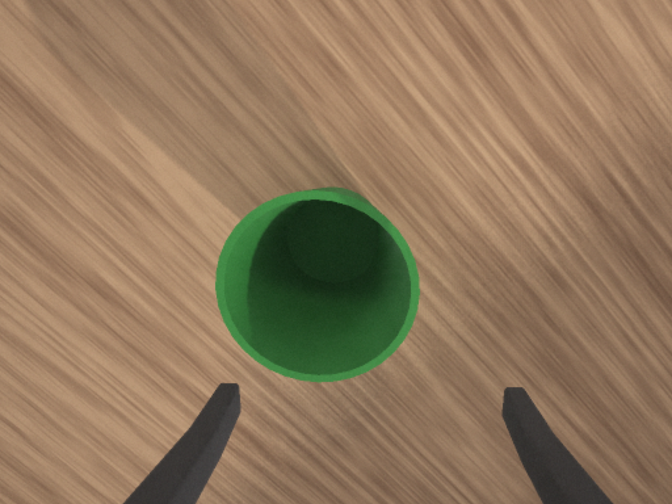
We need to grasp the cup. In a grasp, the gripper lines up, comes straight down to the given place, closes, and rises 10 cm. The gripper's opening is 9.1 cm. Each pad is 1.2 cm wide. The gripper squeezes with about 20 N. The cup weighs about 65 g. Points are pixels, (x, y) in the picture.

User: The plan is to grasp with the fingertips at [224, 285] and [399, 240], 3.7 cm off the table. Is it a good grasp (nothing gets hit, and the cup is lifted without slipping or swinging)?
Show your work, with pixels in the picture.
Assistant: Way in: a finger hits the cup at [403, 257].
Answer: No.
